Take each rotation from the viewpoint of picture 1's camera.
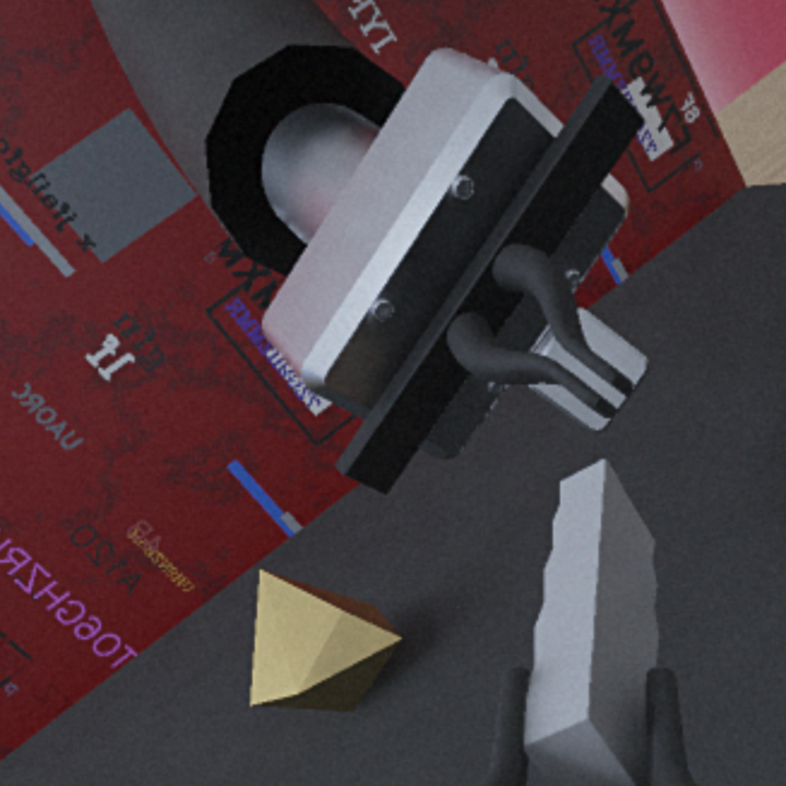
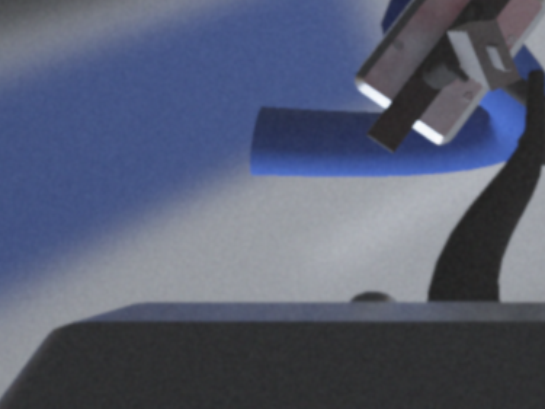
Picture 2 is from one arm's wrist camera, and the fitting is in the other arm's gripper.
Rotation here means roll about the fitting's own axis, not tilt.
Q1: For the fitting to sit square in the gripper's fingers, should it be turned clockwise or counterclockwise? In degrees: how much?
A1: 30.2° clockwise
